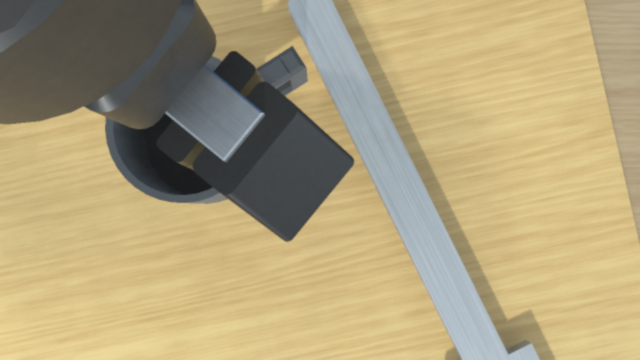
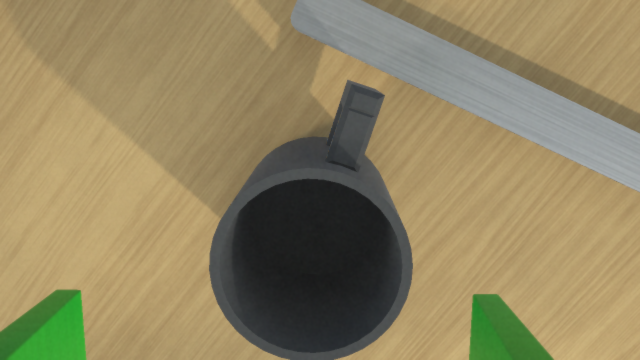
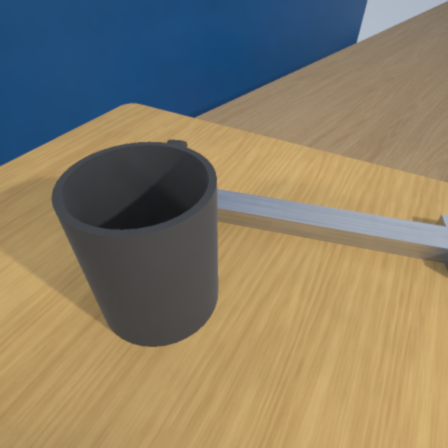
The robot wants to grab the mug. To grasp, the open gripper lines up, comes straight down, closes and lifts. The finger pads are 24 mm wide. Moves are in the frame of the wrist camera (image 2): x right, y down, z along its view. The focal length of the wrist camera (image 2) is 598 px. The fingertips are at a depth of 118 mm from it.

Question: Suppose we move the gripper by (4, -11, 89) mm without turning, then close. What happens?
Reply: It's held firmly, and lifts cleanly.
